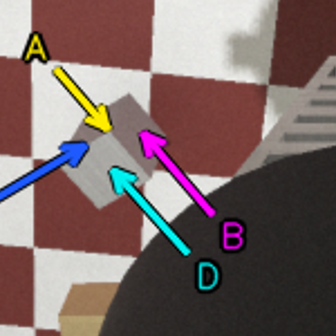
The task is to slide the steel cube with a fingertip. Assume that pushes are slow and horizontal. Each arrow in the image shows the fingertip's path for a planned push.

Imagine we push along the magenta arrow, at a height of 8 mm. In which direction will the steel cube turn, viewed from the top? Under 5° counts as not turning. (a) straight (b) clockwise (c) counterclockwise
c
